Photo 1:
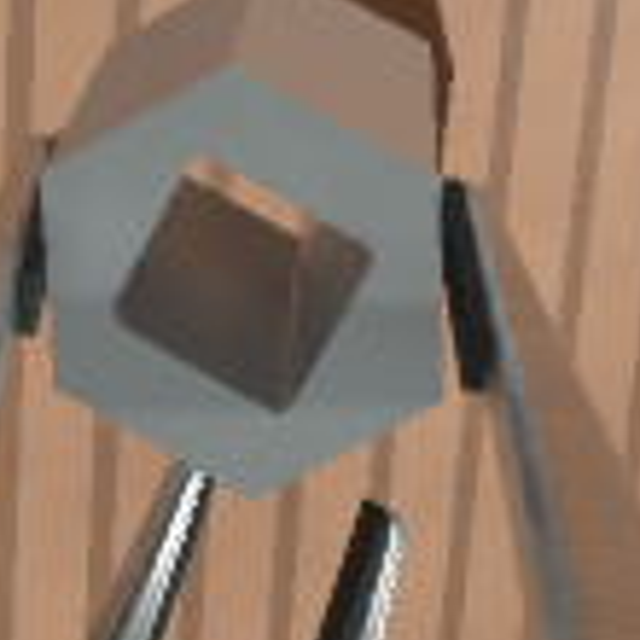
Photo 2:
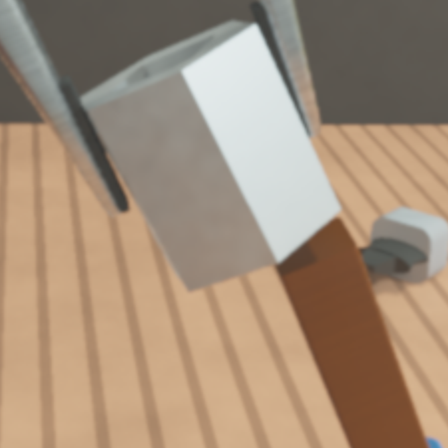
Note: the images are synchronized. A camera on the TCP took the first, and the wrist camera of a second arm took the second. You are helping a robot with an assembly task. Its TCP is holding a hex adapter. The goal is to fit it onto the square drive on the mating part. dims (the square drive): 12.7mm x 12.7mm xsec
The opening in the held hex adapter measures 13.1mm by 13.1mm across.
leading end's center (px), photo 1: [271, 133]
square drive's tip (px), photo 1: [366, 122]
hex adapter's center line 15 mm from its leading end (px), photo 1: [257, 204]
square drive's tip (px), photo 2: [310, 245]
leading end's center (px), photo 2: [254, 241]
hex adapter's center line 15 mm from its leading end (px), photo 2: [209, 152]
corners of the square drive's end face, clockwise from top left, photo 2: [265, 245], [339, 215], [358, 245], [279, 277]
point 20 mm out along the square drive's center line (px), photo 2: [264, 127]
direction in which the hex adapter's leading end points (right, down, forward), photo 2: [0.39, 0.81, 0.45]
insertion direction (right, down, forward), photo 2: [0.30, 0.79, 0.54]
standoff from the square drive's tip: 0.41 cm
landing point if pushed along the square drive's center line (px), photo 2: [264, 264]
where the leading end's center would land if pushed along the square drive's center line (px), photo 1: [271, 110]
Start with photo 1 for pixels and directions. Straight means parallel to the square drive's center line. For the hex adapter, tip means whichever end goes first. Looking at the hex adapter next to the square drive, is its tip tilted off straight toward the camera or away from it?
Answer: Its tip is tilted off away from the camera.
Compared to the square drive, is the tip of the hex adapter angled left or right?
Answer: Right.
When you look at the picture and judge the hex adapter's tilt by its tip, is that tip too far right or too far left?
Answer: The tip is too far right.
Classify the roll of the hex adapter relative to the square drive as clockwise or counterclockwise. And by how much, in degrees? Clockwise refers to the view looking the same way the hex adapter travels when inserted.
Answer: 22° clockwise
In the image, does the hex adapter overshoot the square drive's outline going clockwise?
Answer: Yes.
